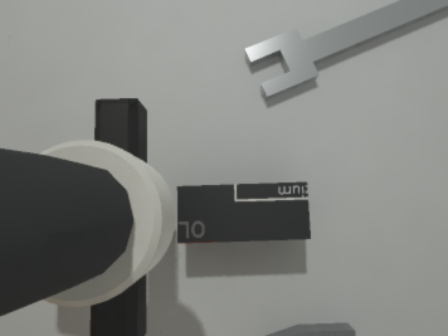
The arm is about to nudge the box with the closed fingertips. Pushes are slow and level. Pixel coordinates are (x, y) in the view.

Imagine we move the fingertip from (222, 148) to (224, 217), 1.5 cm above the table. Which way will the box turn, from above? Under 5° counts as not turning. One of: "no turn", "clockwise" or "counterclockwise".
counterclockwise
